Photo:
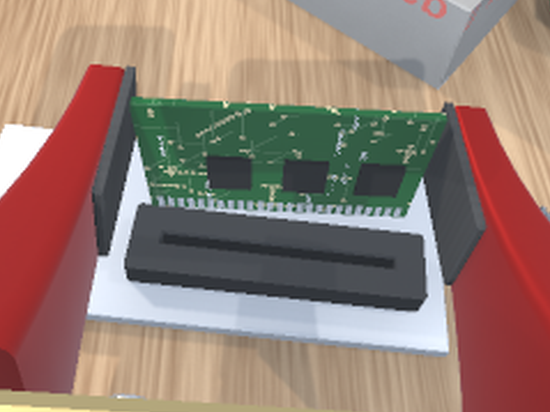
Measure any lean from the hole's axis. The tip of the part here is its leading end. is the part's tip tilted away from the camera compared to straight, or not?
yes
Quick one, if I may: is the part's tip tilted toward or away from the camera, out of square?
Away
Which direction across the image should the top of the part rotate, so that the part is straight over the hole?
Right
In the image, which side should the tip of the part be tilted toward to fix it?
Left
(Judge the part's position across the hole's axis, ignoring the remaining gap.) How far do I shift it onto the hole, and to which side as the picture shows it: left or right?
1.6 mm to the right
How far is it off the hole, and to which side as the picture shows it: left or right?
1.6 mm to the left
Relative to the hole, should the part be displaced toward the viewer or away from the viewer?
Toward the viewer
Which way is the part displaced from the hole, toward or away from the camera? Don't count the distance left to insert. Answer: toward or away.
away
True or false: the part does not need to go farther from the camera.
True
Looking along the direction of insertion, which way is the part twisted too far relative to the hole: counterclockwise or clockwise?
counterclockwise
